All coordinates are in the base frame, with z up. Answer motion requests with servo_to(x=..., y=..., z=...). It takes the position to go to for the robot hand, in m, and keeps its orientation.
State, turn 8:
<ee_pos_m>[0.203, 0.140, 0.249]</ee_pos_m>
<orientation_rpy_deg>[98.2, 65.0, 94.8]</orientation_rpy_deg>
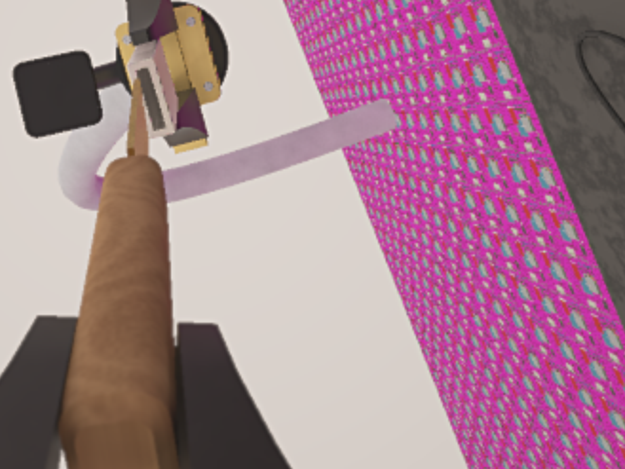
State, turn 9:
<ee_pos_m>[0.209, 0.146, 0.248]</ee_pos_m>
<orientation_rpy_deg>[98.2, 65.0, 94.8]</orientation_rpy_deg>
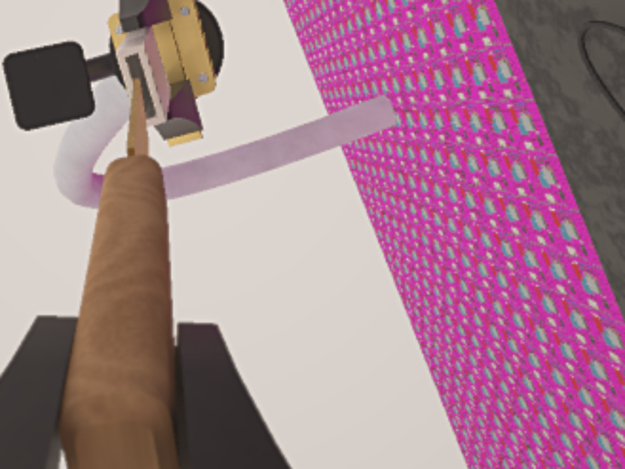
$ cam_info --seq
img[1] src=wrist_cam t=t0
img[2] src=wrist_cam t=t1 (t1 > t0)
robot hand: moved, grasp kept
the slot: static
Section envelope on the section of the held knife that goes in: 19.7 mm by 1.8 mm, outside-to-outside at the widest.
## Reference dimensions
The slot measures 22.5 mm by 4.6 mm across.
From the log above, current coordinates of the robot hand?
[0.209, 0.146, 0.248]

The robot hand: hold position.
servo_to(x=0.209, y=0.146, z=0.248)
